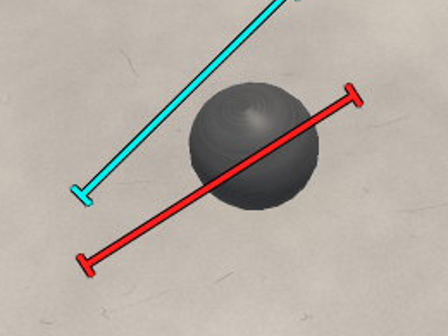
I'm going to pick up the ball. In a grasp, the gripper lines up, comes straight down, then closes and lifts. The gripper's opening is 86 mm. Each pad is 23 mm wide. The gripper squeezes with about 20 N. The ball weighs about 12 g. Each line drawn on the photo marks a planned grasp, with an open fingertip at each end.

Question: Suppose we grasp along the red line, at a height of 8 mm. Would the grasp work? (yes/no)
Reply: yes
